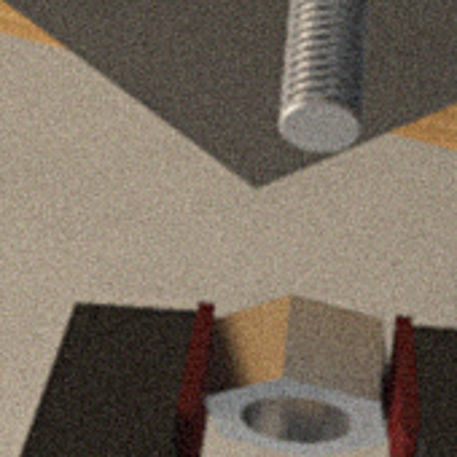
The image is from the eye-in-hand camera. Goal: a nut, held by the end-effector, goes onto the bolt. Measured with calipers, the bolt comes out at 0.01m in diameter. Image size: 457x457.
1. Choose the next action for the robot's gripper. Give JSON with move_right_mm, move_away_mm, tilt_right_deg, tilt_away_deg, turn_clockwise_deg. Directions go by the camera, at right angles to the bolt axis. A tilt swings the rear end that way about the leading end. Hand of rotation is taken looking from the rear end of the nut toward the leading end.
{"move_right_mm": 0.1, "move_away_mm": 4.9, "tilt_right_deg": 1, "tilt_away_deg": 0, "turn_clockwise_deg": 0}
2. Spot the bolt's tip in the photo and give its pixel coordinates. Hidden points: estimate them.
(320,128)
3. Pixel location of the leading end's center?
(303,339)
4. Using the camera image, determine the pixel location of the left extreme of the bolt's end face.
(279,125)
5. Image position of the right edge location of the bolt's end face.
(361,131)
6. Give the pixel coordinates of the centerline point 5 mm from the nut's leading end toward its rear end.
(299,386)
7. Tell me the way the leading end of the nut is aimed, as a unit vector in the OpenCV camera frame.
[0.10, -0.84, 0.53]
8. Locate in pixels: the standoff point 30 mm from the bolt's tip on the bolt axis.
(303,360)
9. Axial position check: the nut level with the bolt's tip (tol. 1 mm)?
No
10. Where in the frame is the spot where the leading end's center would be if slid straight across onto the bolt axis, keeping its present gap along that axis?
(303,362)
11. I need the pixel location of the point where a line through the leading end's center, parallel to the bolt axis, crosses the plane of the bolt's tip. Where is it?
(321,101)
